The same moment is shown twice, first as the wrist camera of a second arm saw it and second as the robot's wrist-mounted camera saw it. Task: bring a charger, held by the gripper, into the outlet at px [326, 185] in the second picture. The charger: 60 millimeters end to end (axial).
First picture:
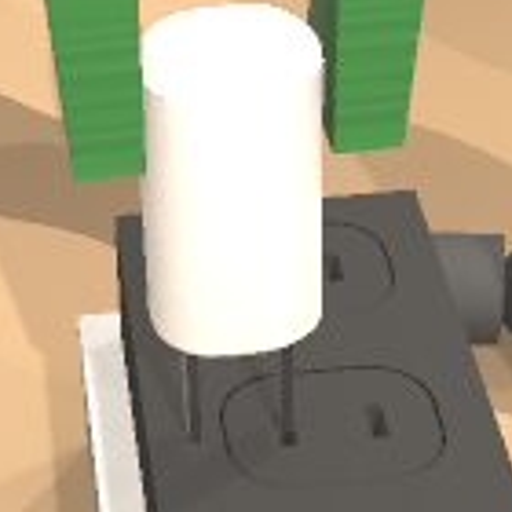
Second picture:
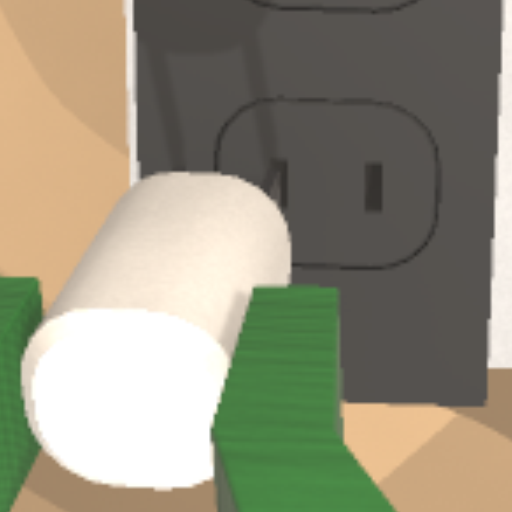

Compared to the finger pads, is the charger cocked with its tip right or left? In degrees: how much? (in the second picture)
1.1° right
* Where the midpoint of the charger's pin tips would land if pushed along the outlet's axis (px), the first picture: [238, 434]
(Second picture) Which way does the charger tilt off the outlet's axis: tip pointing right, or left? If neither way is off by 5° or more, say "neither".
neither
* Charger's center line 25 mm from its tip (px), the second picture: [192, 265]
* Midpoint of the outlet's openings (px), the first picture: [331, 424]
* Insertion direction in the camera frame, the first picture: [0.06, 0.75, 0.66]
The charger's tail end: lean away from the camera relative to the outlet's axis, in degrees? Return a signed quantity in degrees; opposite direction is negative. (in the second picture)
0.4
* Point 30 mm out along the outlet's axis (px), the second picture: [303, 278]
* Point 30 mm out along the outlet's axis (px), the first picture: [337, 249]
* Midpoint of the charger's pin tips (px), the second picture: [227, 189]
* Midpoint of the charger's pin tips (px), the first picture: [238, 423]
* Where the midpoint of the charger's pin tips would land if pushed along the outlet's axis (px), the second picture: [229, 183]
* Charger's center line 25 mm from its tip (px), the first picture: [233, 279]
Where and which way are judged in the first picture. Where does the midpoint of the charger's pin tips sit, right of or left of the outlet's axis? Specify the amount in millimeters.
12.9 mm left
